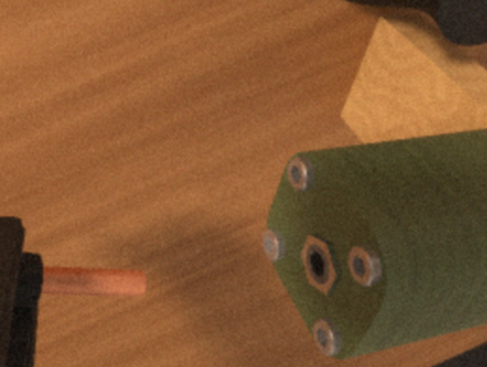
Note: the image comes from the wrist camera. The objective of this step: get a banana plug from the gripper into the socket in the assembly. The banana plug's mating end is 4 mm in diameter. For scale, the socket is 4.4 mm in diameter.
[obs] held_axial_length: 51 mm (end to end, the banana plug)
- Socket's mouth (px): (317, 264)
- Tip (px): (143, 283)
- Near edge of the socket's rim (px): (324, 263)
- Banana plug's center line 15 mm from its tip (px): (54, 280)
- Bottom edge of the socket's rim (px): (320, 276)
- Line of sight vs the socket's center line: 59°
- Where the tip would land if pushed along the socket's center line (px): (315, 251)
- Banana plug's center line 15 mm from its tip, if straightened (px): (51, 300)

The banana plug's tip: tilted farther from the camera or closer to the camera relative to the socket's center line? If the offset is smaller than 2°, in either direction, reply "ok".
Farther

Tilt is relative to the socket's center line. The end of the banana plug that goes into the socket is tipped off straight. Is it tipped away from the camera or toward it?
away

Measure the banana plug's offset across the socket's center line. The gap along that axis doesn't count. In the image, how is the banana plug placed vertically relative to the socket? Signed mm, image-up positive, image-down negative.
+2.1 mm

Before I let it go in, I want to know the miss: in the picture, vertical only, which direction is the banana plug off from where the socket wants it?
Up

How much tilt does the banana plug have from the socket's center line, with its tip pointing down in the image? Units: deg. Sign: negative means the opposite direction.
11

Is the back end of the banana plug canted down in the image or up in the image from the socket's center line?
Up
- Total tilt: 15°
